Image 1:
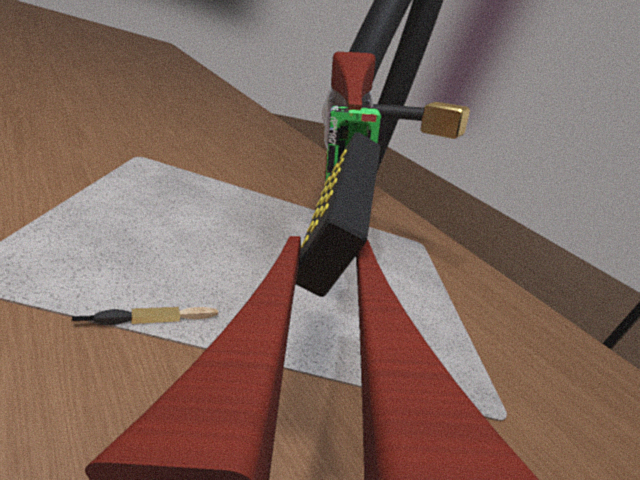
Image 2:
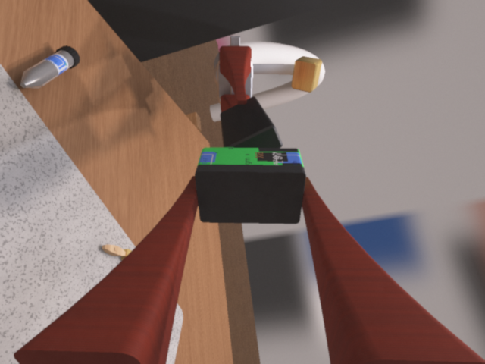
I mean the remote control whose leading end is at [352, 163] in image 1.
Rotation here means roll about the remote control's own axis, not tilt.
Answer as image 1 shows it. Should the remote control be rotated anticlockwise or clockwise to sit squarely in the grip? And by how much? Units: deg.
26° anticlockwise

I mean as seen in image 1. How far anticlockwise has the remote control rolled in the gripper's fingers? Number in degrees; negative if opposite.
-26

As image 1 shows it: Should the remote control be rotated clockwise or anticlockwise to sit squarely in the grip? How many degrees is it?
26° anticlockwise

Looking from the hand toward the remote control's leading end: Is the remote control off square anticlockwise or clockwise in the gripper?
clockwise
